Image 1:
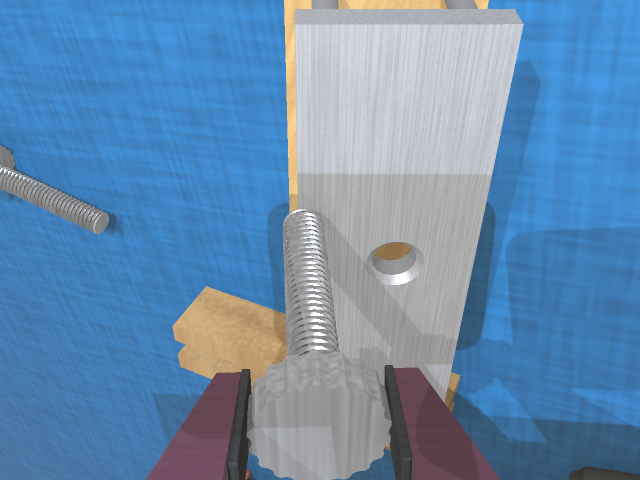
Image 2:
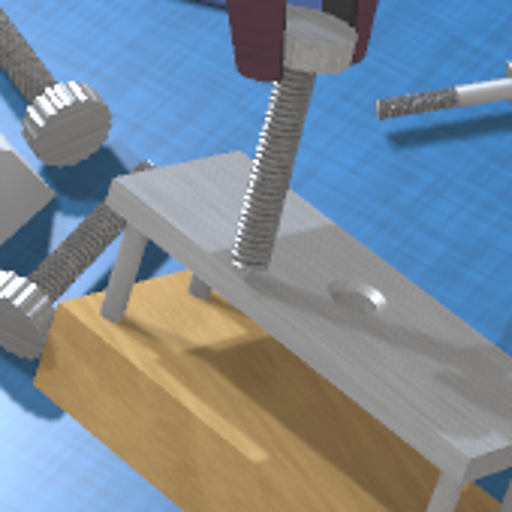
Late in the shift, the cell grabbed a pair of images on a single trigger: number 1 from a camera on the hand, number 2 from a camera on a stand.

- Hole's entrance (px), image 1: (394, 264)
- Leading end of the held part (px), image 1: (303, 224)
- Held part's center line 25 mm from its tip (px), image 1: (309, 308)
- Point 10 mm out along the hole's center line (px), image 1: (400, 298)
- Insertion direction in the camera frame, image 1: [-0.02, -0.65, 0.76]
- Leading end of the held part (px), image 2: (249, 264)
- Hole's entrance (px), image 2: (357, 296)
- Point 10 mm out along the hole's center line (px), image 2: (371, 254)
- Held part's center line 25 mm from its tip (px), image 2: (277, 149)
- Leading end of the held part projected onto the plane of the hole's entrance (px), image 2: (244, 277)
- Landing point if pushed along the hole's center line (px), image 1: (303, 214)

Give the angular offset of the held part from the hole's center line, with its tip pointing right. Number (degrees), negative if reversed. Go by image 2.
3.9

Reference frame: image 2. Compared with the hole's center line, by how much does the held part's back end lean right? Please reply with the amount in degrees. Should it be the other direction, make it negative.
-3.9

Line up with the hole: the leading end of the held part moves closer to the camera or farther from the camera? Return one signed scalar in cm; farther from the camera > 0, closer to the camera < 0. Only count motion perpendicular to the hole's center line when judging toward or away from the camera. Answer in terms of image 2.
0.75

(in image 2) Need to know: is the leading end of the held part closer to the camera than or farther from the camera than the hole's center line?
Closer

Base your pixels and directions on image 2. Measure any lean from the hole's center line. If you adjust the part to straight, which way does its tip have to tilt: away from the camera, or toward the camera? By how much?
Away from the camera, 5.7 degrees

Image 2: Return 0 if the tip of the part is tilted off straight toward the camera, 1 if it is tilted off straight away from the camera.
0
